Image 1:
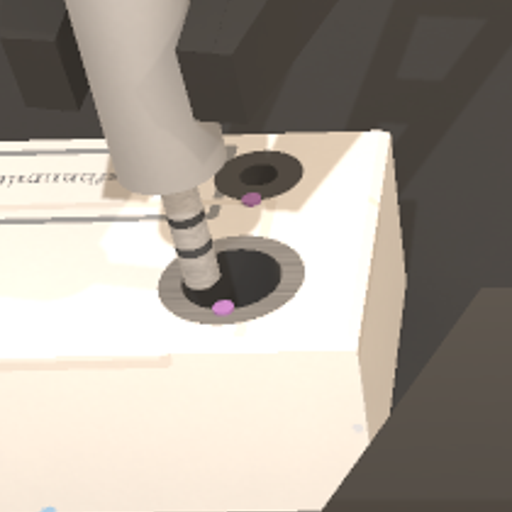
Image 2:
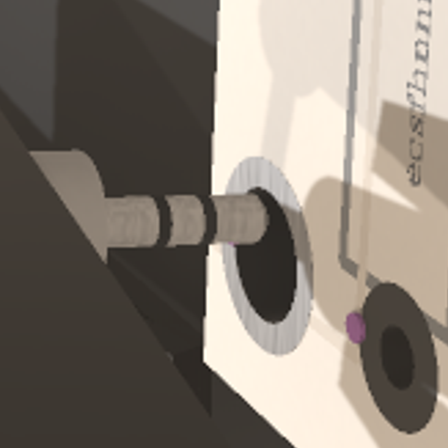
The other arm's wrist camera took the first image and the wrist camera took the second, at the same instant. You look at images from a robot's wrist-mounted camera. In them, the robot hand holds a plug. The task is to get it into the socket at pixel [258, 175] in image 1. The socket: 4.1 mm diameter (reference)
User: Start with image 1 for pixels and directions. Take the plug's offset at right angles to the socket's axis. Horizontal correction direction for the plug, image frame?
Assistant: right
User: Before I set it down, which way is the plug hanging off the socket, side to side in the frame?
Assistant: Left
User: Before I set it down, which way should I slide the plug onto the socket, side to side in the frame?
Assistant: Right
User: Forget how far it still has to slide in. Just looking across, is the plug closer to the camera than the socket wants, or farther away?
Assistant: closer
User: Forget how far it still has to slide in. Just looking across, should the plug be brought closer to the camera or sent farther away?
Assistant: farther away
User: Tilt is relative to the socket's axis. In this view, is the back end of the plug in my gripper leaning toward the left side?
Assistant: Yes
